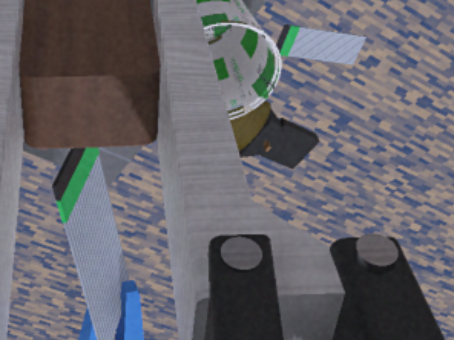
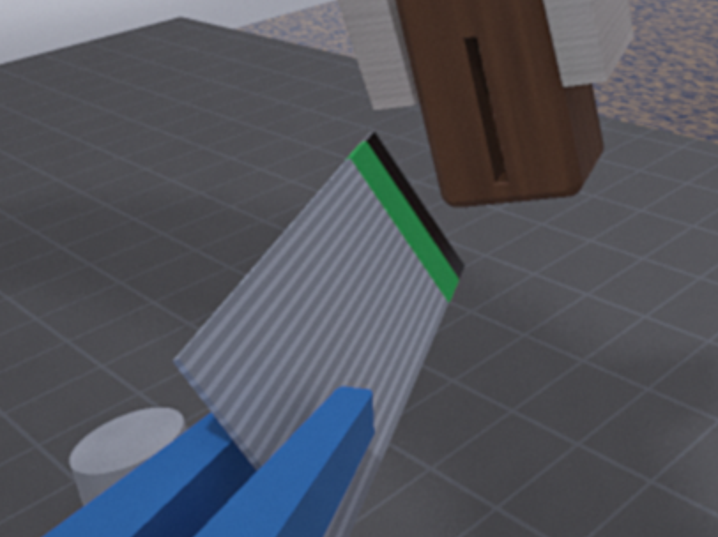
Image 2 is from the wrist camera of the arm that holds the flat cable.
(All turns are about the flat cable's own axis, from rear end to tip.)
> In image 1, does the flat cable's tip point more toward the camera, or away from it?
toward

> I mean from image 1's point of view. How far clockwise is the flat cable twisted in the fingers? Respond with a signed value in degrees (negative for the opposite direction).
+32
